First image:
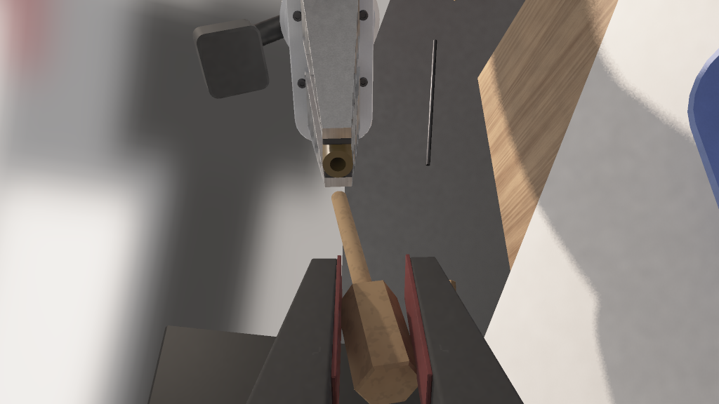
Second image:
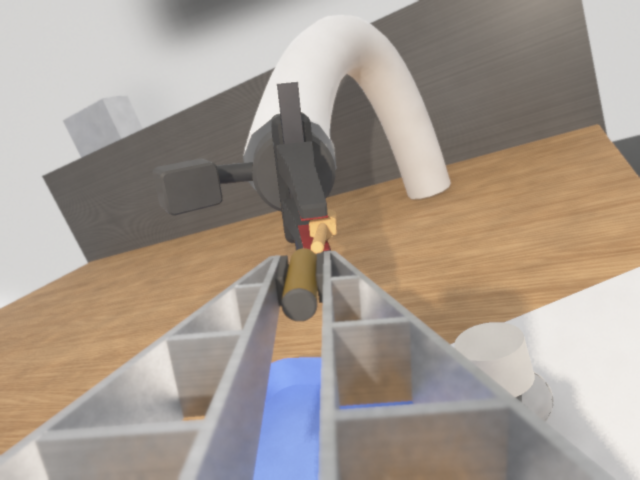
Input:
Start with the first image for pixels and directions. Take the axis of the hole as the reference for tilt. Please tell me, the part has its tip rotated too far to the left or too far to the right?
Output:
Too far to the left.
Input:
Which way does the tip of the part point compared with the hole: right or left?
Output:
Left
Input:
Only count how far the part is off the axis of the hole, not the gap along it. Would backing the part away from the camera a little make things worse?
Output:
Yes
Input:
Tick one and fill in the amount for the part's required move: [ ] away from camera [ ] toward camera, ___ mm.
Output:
Toward camera, 4.1 mm
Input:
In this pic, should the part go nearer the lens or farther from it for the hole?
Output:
Nearer
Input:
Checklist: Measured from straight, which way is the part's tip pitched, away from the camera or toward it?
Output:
The tip is pitched 2.1° toward the camera.
